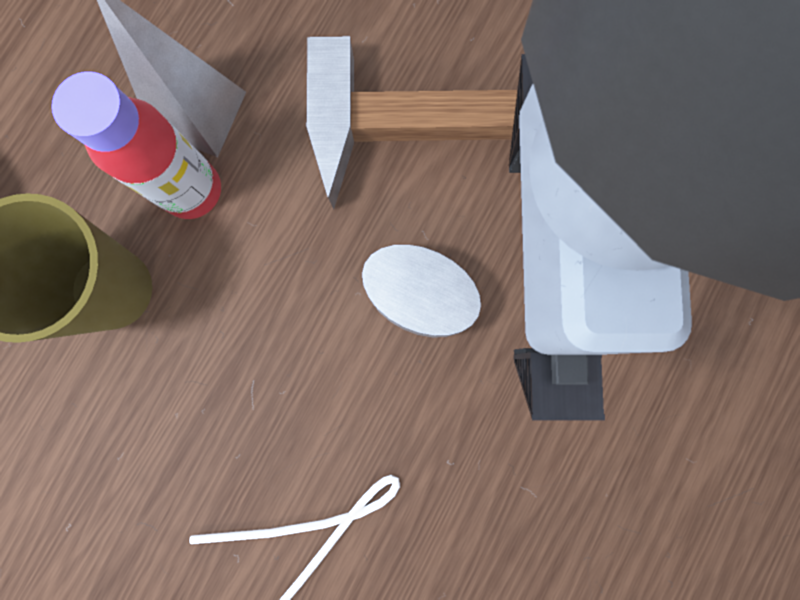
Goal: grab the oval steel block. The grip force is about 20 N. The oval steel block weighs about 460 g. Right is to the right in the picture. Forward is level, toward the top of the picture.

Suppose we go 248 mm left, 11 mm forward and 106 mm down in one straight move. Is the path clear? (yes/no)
no
